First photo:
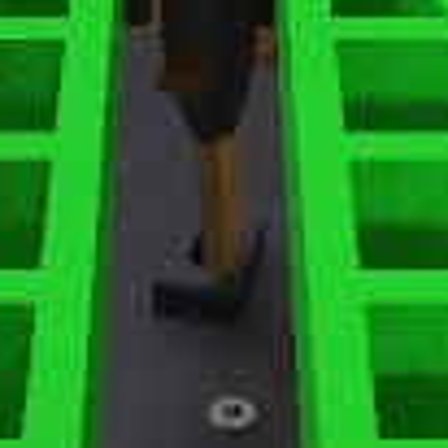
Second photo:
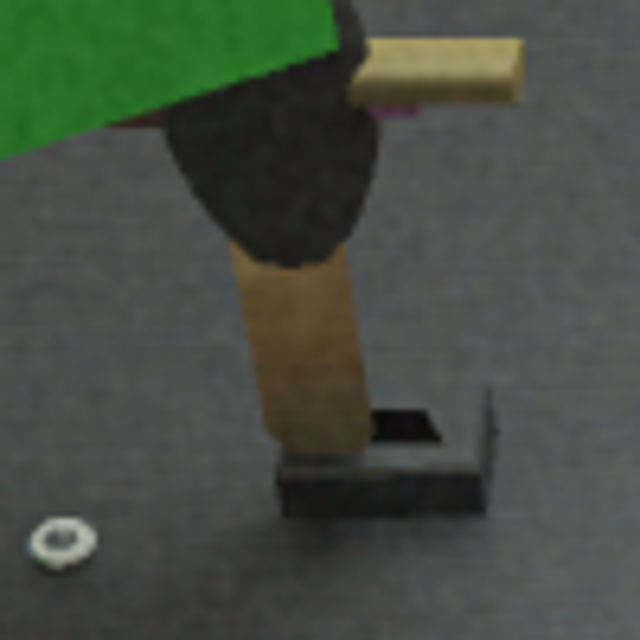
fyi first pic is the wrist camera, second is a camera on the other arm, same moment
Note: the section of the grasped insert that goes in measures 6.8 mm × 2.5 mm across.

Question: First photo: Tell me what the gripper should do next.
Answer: Swing the grasped insert's upper end 3° right, pivoting on its tip. Move the grasped insert 0.0012 m left and 0.0036 m to the far side. Then slide it straight in.
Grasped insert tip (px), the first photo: (223, 268)
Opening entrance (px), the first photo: (210, 247)
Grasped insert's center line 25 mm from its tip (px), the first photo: (210, 37)
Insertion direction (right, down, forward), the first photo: [0.00, 0.91, 0.42]
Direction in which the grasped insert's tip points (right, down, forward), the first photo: [0.05, 0.91, 0.40]
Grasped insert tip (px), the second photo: (327, 447)
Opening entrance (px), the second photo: (383, 427)
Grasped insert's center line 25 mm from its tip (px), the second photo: (270, 117)
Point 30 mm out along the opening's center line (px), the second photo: (311, 42)
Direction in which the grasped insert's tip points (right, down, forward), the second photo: [0.01, 0.72, 0.69]
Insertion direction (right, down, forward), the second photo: [0.02, 0.69, 0.73]
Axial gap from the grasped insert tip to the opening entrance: 0.0002 m
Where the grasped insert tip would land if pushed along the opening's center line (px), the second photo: (328, 450)
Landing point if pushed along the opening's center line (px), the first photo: (223, 270)
